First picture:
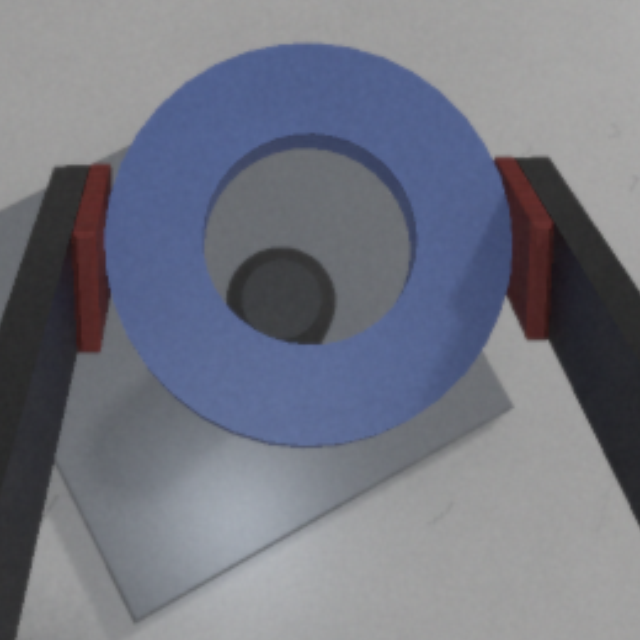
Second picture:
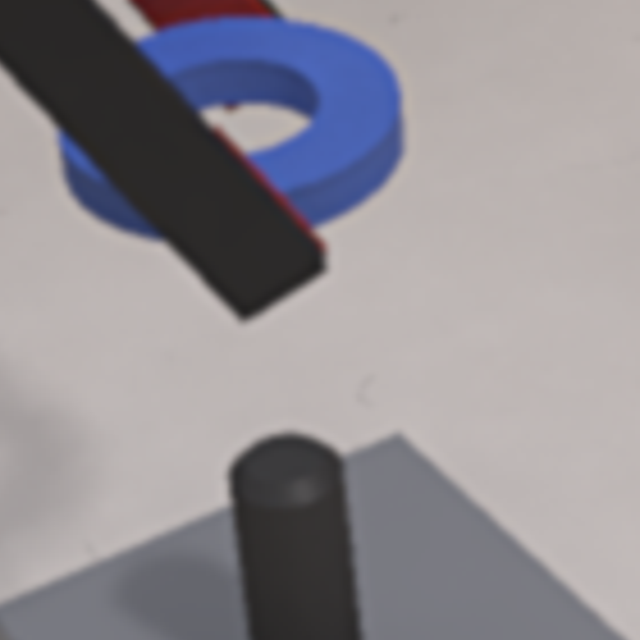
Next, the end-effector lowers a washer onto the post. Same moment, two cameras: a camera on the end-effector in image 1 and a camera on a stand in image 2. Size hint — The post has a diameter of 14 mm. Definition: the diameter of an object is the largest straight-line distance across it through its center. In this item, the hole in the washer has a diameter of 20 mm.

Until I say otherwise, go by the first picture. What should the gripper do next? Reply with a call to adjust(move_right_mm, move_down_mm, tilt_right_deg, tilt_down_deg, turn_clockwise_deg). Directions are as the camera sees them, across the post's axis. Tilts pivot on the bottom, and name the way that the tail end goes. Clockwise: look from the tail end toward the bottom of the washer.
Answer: adjust(-1.3, -1.4, 0, 0, 0)
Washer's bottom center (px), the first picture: (307, 248)
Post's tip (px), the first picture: (281, 299)
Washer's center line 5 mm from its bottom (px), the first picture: (309, 239)
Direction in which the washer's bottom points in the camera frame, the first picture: [-0.07, 0.25, 0.97]
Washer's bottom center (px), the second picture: (234, 152)
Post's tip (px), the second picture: (284, 457)
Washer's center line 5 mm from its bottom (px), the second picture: (230, 114)
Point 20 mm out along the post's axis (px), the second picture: (267, 320)
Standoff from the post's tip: 44 mm
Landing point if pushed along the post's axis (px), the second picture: (272, 465)
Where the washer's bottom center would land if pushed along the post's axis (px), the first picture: (291, 310)
